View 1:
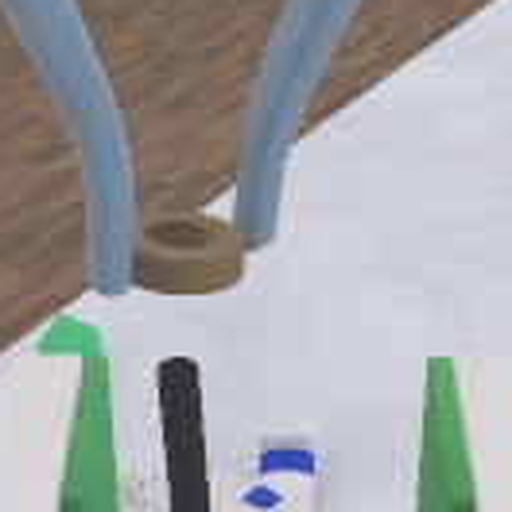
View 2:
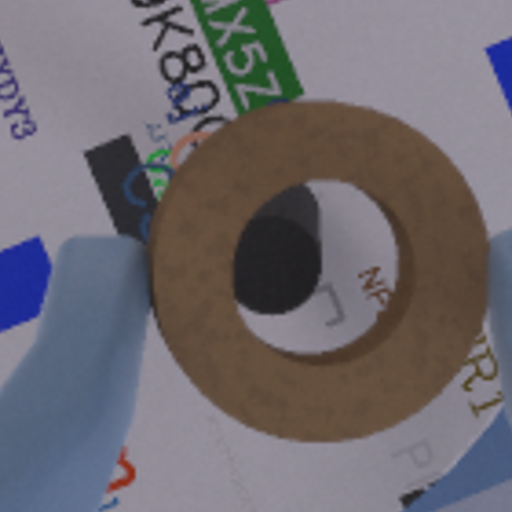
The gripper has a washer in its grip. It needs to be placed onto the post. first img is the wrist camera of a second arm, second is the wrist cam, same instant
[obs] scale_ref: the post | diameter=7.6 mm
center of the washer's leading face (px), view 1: (178, 269)
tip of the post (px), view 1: (177, 367)
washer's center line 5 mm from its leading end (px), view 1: (179, 242)
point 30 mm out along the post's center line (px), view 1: (162, 213)
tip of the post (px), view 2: (271, 265)
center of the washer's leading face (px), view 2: (309, 264)
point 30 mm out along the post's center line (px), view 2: (263, 313)
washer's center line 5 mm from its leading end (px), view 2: (320, 271)
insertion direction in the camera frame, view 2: [0.01, -0.05, 1.00]
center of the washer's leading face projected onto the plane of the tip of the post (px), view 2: (310, 240)
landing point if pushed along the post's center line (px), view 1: (186, 358)
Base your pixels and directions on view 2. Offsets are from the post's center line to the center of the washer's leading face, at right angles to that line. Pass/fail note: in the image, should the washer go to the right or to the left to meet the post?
To the left
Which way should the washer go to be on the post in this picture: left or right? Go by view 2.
left
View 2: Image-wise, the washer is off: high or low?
High
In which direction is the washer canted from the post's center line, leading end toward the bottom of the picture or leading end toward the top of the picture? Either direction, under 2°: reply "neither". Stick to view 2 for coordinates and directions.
neither
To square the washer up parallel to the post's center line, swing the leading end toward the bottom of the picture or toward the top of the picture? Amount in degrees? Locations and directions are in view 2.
0°
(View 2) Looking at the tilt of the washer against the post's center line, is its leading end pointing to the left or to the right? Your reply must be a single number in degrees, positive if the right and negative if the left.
-9
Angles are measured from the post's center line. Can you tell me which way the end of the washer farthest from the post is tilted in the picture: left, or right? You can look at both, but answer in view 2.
Right
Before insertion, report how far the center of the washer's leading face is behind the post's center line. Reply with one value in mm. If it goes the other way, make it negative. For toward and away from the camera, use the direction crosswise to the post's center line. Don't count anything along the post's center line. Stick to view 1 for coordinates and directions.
+3
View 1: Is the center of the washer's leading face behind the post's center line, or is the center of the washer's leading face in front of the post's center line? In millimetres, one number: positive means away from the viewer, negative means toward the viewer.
+3
